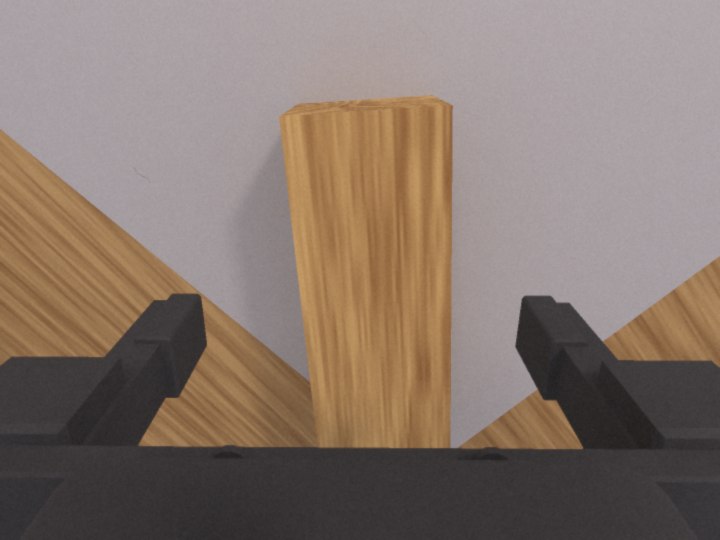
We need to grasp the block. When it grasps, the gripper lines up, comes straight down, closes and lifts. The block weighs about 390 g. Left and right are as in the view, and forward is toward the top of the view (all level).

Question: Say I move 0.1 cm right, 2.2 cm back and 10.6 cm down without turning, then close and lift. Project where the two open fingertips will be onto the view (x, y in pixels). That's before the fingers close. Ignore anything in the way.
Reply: (279, 253) and (448, 254)

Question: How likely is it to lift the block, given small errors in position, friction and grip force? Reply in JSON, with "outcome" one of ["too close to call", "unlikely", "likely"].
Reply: {"outcome": "likely"}

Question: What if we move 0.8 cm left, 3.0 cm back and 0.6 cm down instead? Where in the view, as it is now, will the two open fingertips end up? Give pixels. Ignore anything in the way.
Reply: (193, 403) and (468, 405)

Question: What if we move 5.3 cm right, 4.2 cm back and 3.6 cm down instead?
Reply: (404, 380) and (629, 381)

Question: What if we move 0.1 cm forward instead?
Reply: (204, 315) and (518, 317)
